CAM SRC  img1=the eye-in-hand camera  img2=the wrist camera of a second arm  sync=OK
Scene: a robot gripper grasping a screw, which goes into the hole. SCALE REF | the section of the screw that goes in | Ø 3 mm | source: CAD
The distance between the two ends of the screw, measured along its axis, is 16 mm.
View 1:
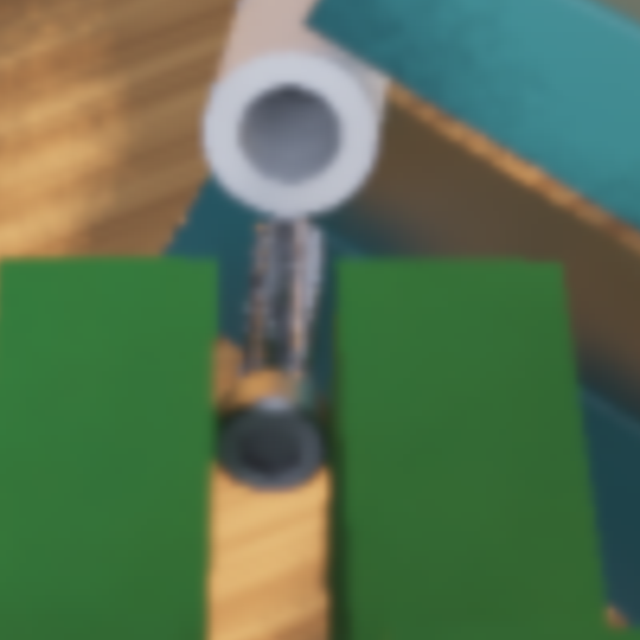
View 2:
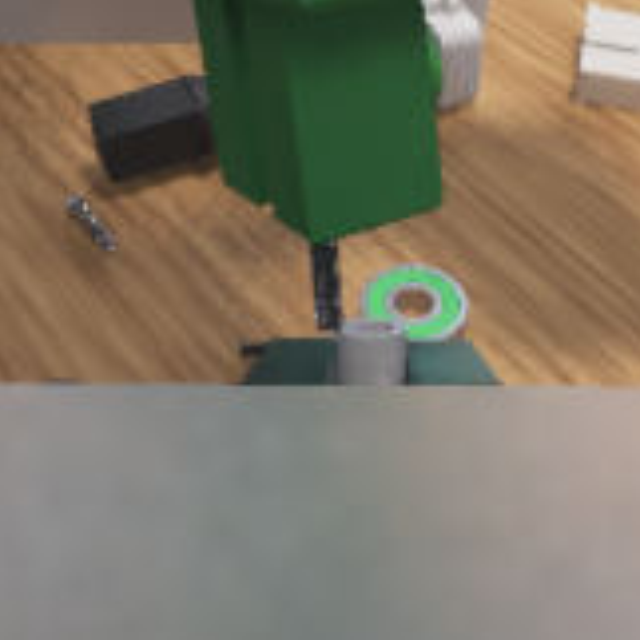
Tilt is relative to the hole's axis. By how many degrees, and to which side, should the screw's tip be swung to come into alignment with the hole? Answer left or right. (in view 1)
4 degrees, right

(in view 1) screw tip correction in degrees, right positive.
4

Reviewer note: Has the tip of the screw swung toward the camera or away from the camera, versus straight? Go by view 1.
The tip has swung 6° toward the camera.

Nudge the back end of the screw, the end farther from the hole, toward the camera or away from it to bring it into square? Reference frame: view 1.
Toward the camera

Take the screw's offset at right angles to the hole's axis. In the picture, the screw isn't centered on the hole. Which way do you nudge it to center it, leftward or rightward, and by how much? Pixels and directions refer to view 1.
Leftward, 1.0 mm

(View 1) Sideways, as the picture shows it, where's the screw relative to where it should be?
Too far right

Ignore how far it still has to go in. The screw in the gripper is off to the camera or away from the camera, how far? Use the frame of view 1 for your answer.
Away from the camera, 4.6 mm.

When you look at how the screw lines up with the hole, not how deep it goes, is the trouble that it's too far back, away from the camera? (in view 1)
Yes
